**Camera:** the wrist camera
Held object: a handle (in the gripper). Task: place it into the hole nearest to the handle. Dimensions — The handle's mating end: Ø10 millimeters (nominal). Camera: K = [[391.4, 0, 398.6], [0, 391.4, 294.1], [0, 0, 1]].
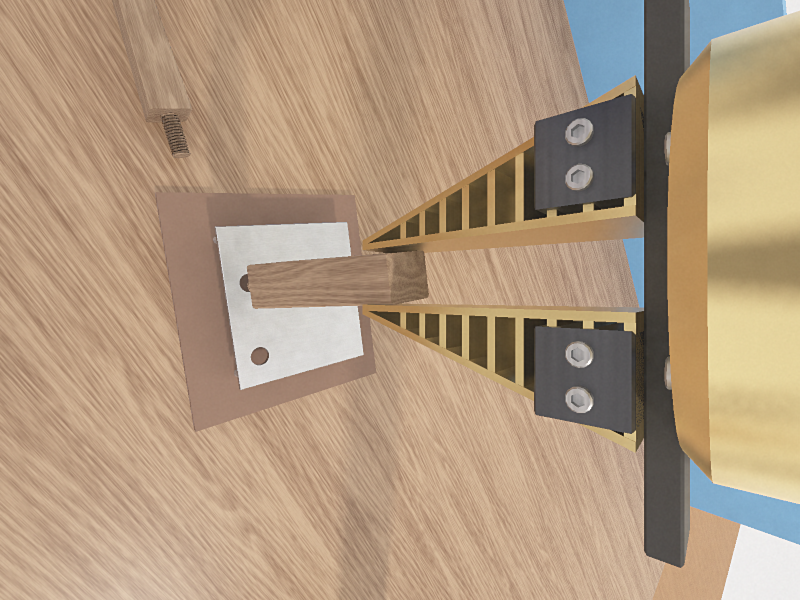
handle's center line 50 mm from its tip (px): (293, 283)
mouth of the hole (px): (249, 282)
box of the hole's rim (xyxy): [239, 273, 258, 292]
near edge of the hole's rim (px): (239, 283)
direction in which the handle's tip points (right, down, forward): [-0.62, 0.00, 0.79]
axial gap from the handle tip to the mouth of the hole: 25 mm
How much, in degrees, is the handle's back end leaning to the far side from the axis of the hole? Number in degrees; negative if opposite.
0
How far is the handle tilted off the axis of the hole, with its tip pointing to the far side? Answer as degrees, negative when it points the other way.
0
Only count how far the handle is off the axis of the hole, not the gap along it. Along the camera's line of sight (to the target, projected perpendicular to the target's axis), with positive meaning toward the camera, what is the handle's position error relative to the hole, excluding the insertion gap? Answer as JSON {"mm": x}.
{"mm": 4}
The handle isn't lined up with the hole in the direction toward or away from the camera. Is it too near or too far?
Too near
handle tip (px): (256, 285)
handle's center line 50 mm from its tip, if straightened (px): (293, 283)
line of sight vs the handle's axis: 18 degrees
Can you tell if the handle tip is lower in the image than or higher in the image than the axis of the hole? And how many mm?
lower, 2 mm
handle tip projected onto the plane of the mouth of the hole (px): (242, 286)
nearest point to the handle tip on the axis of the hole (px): (263, 281)
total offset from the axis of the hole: 4 mm
